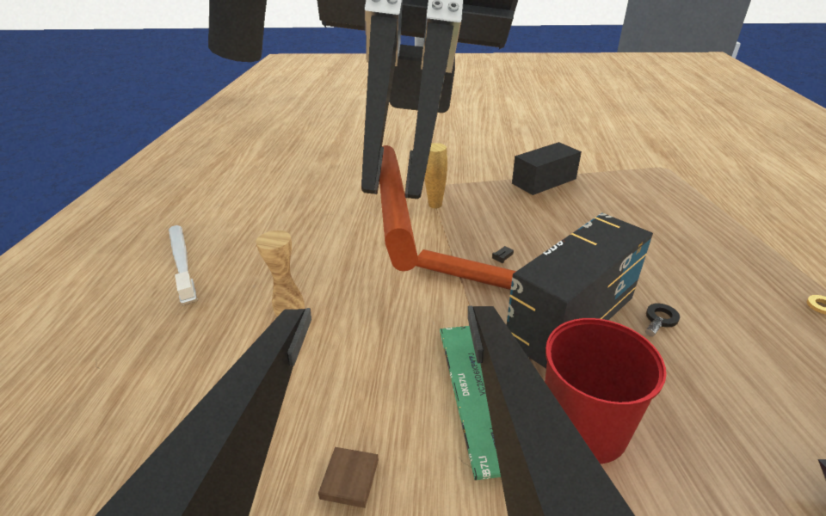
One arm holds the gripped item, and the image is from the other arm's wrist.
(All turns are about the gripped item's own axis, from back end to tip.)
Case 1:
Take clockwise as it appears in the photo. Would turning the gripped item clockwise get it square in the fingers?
Yes
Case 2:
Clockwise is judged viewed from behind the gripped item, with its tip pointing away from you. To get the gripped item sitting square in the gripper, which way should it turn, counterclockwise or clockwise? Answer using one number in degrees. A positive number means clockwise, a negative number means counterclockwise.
-20.9
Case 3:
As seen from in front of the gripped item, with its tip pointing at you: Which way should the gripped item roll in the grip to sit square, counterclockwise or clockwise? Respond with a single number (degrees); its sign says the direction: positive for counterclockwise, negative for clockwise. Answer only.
-20.9
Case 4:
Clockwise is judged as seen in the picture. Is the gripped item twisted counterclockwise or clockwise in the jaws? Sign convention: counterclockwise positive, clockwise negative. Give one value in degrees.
20.9
